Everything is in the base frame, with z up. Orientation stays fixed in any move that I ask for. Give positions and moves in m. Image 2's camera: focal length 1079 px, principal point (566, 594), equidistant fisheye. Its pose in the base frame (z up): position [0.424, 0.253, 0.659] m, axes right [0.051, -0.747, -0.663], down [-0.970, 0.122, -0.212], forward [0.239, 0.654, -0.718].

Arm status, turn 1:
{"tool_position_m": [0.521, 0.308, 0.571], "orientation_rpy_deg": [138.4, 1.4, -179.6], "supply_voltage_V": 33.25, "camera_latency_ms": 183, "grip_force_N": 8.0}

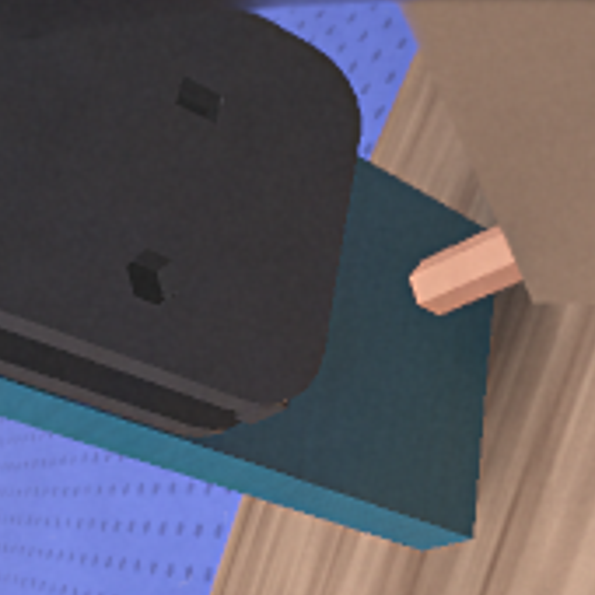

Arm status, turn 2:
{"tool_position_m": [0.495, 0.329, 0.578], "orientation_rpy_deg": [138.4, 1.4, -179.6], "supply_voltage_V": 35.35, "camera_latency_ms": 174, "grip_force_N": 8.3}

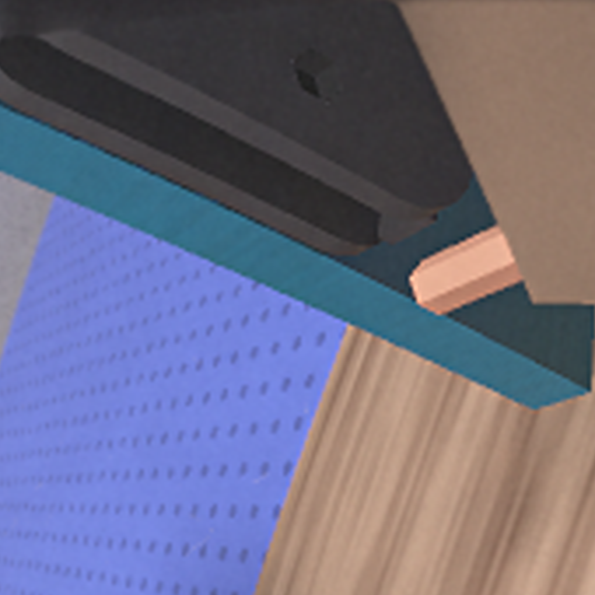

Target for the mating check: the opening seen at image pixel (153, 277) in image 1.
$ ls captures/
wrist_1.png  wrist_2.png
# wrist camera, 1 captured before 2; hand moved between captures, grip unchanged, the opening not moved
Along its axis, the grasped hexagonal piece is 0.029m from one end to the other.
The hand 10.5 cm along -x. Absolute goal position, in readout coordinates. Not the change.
[0.390, 0.329, 0.578]
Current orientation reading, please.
[138.4, 1.4, -179.6]
